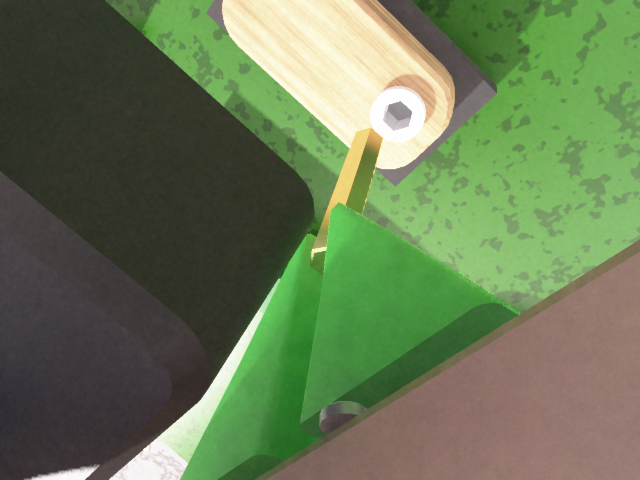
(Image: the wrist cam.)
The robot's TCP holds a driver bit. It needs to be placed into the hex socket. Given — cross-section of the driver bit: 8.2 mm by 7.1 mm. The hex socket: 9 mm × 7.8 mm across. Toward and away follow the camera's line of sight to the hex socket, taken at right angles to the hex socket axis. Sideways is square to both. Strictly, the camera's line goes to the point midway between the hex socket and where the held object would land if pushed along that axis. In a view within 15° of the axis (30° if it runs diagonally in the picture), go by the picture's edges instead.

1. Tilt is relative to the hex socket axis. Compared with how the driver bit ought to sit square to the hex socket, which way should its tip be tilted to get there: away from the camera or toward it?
Away from the camera
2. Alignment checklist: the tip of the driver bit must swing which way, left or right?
right
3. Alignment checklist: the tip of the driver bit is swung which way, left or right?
left
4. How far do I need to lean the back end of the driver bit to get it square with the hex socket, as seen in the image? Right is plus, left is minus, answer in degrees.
-4.9°
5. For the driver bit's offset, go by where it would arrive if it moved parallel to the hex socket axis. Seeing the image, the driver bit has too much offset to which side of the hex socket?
The left
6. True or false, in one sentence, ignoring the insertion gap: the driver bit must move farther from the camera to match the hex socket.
False, it must not move farther from the camera.
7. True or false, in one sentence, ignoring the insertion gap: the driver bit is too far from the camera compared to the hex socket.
True, it is too far from the camera.
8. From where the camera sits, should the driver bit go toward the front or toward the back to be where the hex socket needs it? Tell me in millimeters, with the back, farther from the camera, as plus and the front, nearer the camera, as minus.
-3 mm
